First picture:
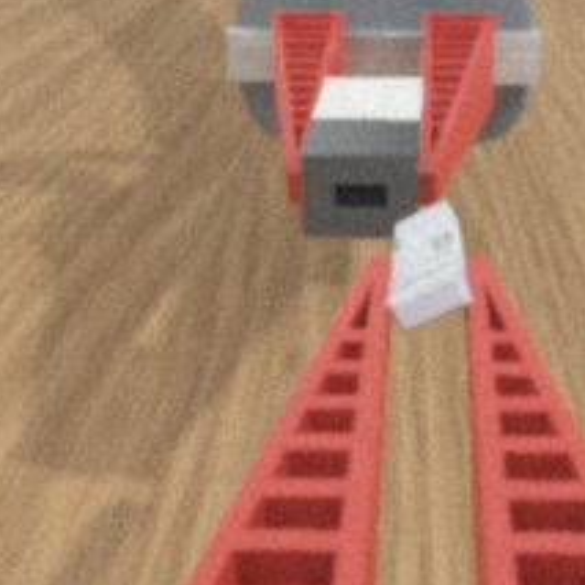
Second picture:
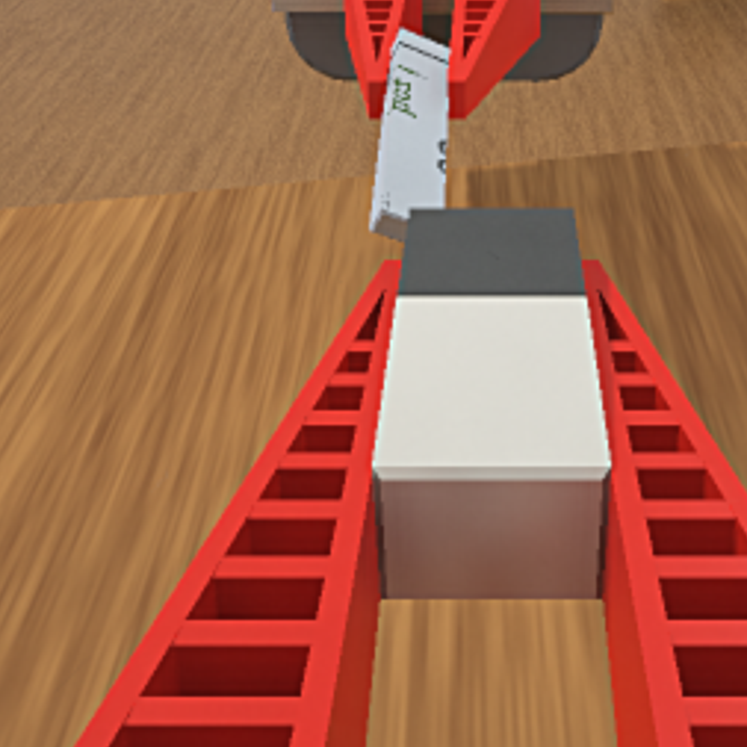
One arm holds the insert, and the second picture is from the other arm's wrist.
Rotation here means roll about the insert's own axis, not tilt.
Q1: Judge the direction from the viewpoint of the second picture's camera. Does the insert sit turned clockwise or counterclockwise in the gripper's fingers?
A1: clockwise
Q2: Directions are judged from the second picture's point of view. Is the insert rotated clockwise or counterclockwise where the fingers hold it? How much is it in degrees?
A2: 26° clockwise
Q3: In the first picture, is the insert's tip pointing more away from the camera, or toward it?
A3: away
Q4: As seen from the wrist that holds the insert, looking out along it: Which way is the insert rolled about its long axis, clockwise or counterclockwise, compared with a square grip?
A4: counterclockwise
